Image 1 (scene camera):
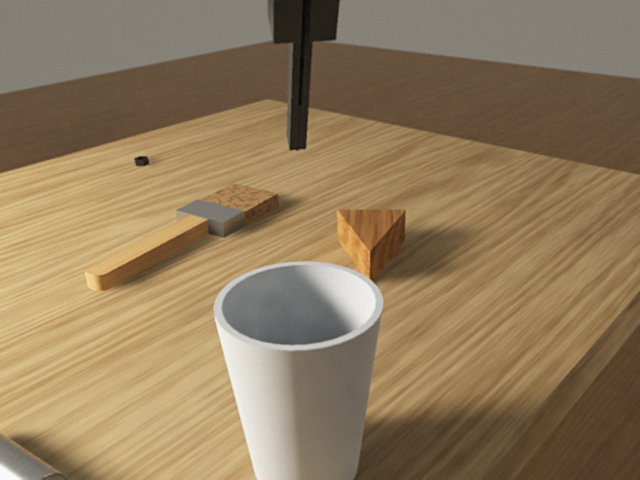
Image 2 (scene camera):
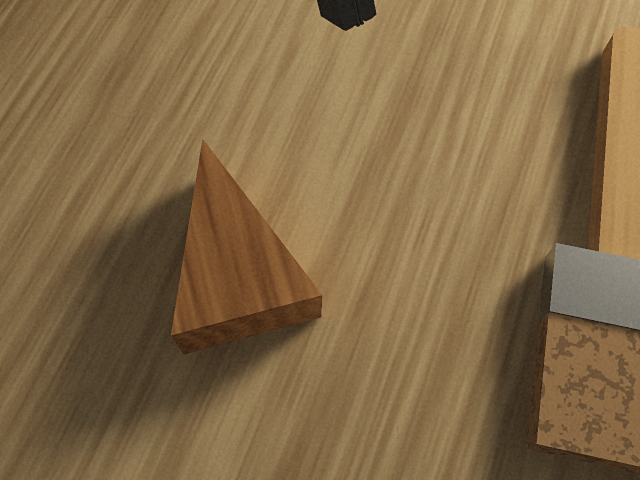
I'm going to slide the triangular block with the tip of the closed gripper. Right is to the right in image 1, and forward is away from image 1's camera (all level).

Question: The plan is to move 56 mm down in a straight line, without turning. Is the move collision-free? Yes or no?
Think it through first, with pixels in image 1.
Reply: Path of the gripper's tip: (296, 143) to (299, 224)
Height above the table: 92 mm to 36 mm
Nothing is in the way.
Answer: Yes
